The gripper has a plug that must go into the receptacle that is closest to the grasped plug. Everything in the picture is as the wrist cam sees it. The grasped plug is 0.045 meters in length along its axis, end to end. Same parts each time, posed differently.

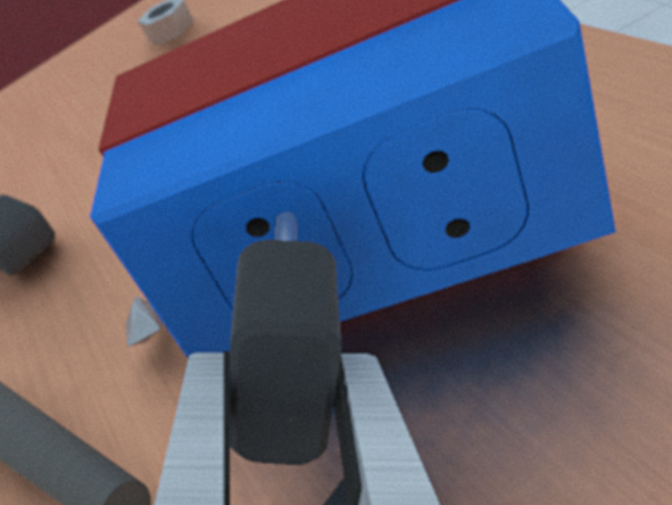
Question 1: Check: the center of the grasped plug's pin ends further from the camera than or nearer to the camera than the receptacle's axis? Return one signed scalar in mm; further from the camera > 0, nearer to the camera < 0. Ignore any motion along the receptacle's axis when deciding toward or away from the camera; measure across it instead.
-4
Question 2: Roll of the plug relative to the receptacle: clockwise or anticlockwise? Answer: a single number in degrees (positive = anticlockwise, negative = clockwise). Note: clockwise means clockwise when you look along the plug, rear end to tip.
-25
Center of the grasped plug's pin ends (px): (283, 253)

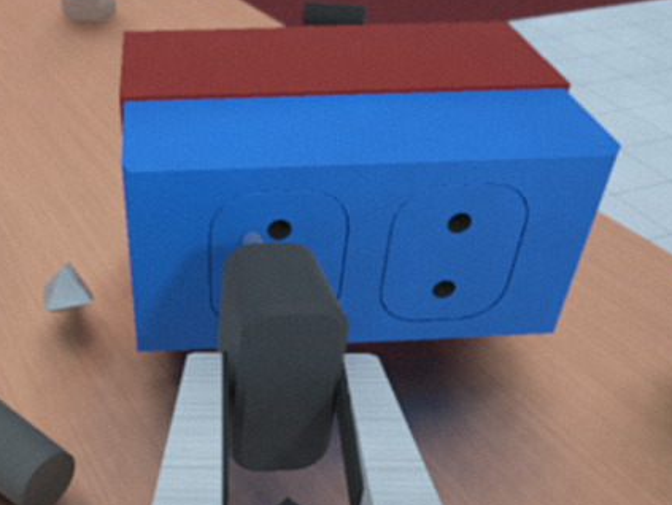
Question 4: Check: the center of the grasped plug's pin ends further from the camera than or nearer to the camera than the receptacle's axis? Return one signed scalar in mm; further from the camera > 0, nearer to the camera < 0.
0
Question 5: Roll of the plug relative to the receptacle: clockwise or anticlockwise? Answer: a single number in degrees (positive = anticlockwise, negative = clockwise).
-4
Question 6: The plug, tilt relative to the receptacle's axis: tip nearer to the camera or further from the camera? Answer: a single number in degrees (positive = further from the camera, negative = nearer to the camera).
8
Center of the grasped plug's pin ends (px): (247, 277)

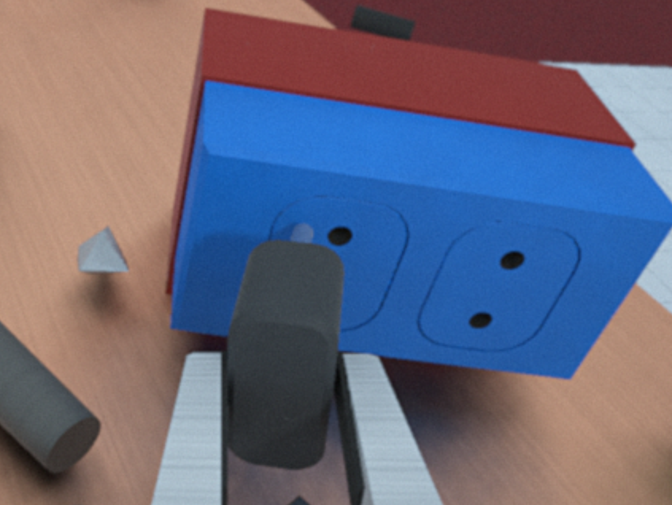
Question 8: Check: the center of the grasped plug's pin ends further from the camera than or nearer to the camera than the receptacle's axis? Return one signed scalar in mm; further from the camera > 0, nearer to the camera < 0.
-5
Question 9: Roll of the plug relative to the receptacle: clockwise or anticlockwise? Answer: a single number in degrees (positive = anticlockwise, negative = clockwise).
9
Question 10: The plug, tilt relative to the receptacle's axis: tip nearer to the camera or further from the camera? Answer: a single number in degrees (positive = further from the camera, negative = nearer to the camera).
7
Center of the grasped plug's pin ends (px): (300, 267)

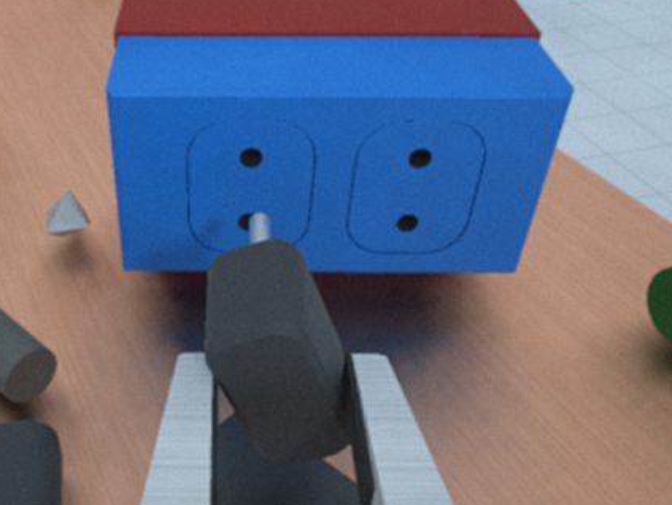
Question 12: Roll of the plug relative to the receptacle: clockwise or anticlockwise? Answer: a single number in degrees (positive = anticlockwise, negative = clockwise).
23
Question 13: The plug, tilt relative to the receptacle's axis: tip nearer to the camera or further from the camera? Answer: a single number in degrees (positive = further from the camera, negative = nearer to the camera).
-1
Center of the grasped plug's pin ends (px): (274, 252)

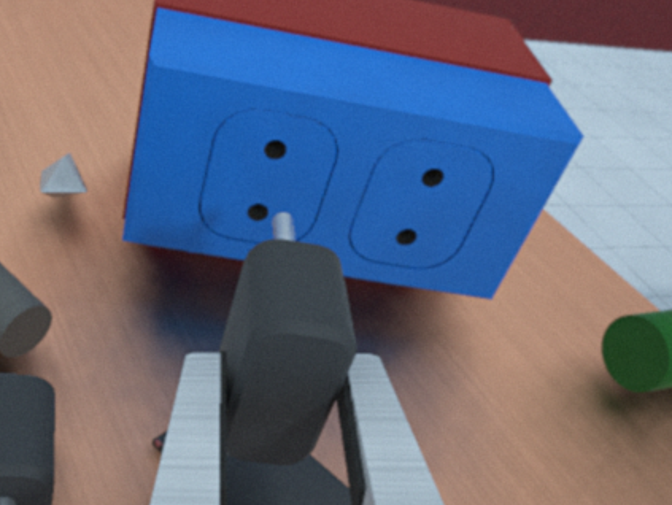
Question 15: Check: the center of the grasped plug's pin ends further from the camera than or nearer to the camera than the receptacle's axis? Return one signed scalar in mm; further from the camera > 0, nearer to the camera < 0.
0
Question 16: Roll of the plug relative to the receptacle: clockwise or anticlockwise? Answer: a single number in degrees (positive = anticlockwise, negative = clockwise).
0
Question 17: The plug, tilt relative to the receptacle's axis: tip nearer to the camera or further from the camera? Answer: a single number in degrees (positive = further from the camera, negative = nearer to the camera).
0
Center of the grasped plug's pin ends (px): (272, 253)

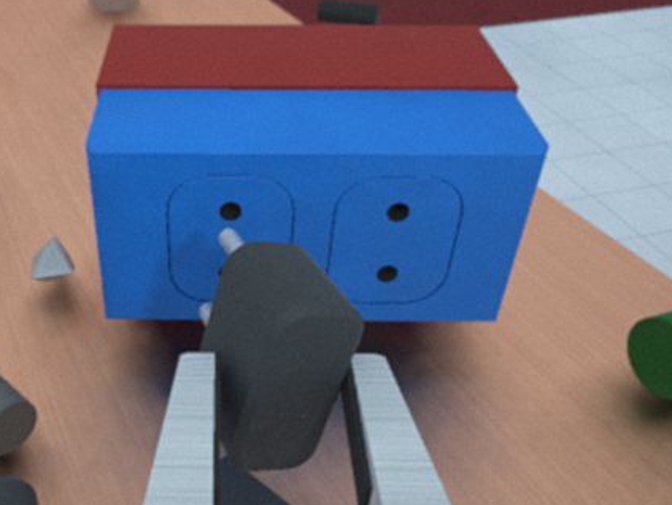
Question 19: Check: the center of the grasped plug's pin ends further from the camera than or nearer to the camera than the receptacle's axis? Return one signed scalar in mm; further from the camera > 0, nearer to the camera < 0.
-6
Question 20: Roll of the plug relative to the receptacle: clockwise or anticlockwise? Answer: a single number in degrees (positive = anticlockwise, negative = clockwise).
-15
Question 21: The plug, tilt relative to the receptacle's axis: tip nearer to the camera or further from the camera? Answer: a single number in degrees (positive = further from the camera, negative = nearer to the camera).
6
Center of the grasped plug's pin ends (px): (216, 273)

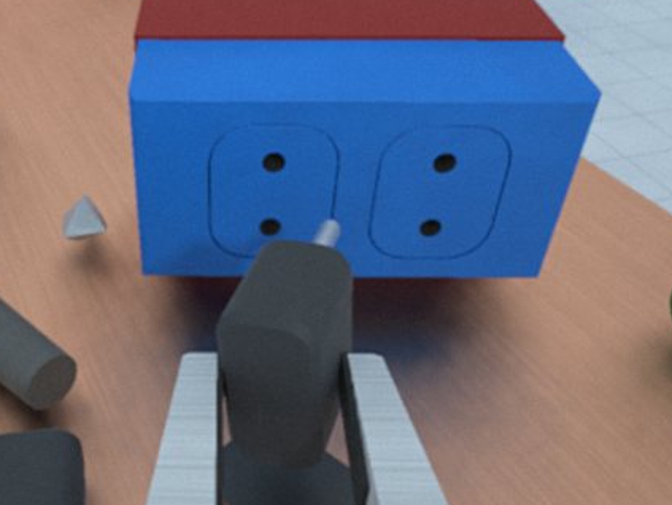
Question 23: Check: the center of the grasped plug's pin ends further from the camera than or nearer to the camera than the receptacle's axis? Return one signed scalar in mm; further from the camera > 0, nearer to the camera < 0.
3
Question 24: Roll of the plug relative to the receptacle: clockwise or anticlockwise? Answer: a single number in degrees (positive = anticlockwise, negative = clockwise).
6
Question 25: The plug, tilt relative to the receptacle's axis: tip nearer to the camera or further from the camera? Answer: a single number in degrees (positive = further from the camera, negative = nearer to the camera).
5
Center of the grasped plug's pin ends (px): (331, 263)

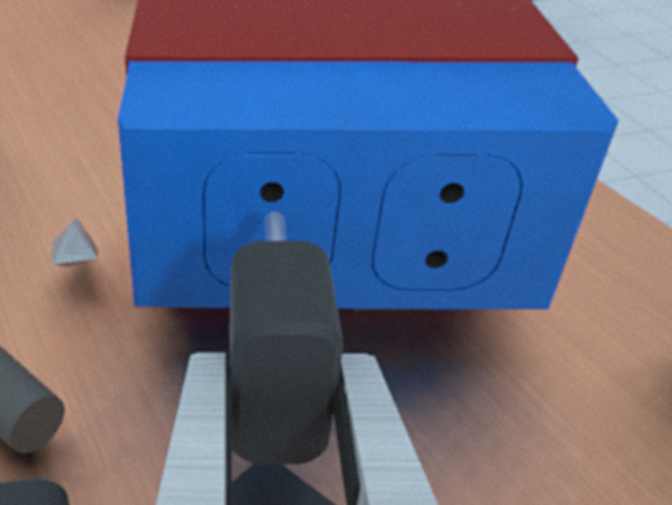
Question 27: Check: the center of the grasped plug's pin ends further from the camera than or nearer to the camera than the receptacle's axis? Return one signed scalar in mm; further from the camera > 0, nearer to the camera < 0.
0
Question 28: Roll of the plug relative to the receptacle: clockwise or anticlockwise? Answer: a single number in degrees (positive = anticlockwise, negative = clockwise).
0
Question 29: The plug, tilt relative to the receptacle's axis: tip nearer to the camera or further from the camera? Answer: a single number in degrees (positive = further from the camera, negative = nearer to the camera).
0
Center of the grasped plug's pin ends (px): (272, 253)
